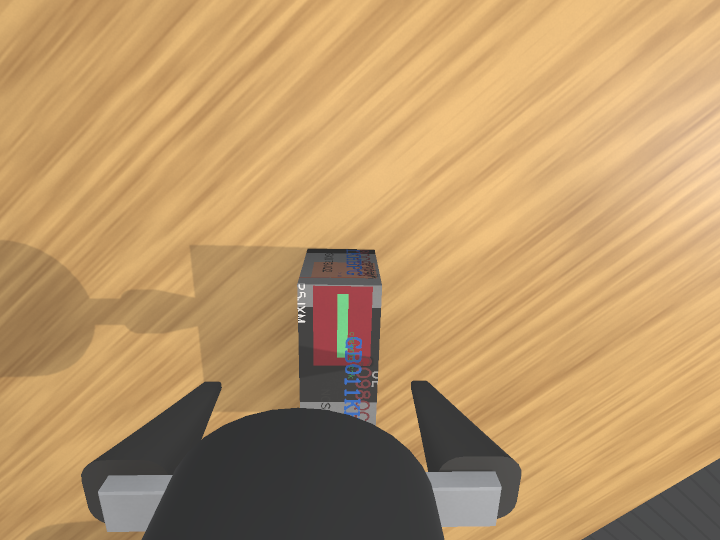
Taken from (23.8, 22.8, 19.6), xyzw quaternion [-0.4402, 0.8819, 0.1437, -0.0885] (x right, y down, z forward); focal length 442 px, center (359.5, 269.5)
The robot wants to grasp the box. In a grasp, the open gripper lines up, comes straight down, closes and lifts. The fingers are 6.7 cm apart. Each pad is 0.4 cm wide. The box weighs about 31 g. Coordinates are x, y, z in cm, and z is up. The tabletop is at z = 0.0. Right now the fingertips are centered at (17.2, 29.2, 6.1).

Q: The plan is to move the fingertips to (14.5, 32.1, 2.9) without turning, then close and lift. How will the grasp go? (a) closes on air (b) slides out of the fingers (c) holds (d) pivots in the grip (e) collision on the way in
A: c
